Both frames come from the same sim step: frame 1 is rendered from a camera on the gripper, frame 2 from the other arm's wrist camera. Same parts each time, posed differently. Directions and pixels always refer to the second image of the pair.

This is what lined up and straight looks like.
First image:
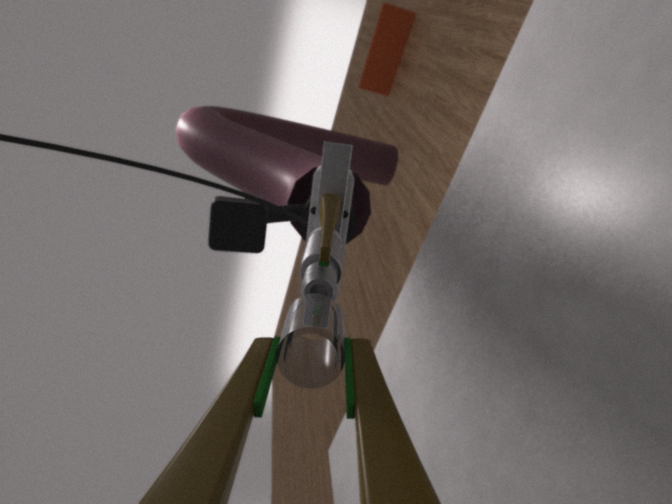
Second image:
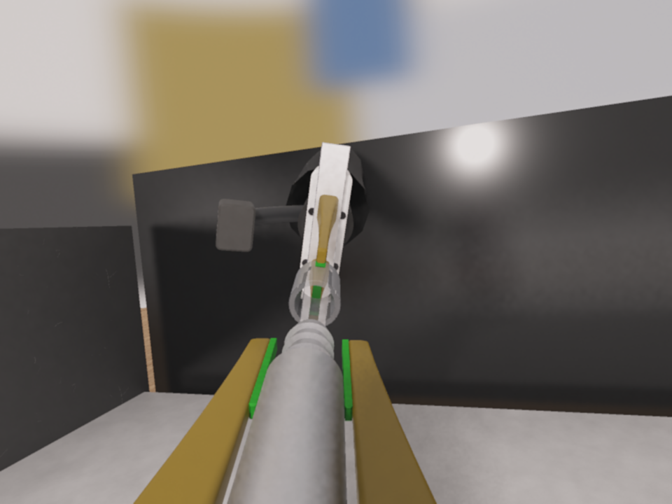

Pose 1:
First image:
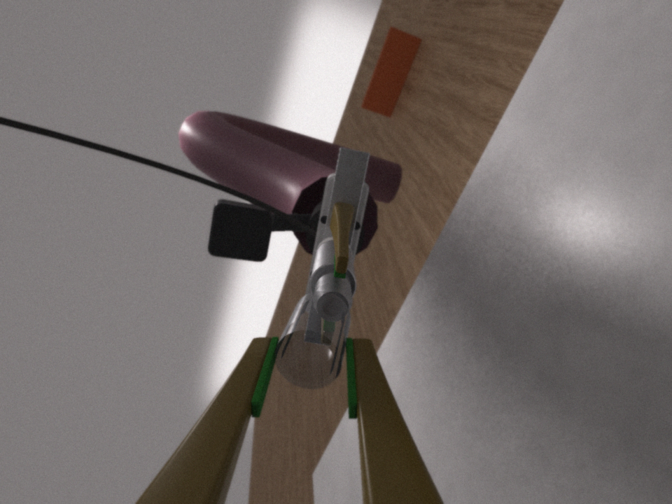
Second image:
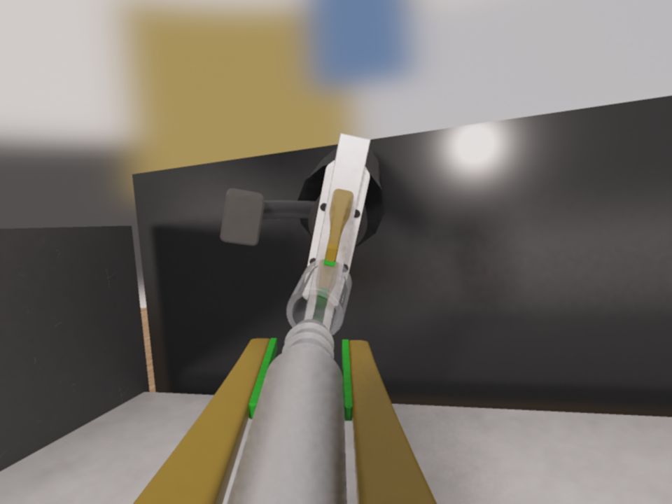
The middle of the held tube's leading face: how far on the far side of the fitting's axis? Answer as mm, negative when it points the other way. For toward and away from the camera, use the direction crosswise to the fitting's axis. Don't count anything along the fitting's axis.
-3.4
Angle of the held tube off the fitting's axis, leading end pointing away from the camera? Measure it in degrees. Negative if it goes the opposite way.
7
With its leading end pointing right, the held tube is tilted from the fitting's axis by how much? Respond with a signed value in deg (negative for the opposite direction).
-7
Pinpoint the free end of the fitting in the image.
(310, 336)
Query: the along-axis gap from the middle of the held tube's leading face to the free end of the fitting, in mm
9.3 mm

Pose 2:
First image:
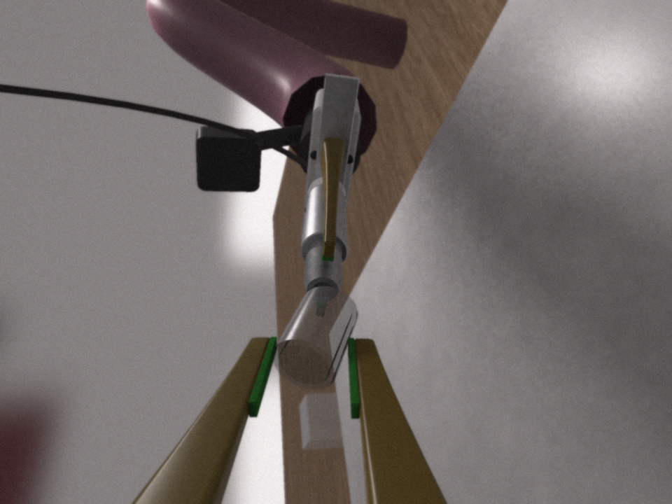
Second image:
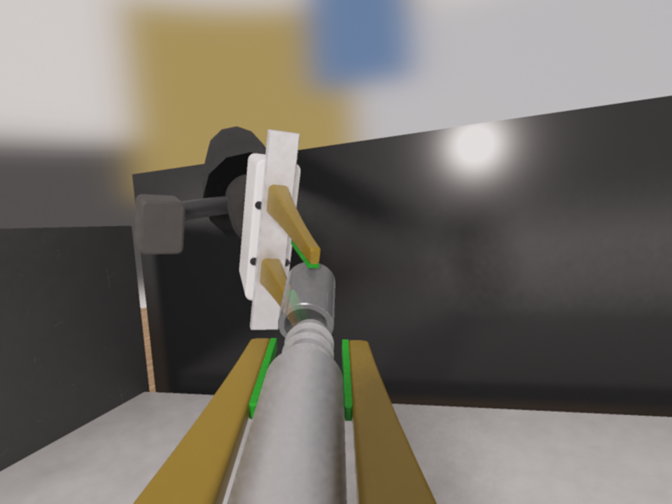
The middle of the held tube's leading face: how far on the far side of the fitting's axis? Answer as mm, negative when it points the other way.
3.0
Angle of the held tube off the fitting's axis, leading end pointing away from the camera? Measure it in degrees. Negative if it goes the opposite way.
16
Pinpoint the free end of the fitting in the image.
(310, 336)
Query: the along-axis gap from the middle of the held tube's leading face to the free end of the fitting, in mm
13.5 mm
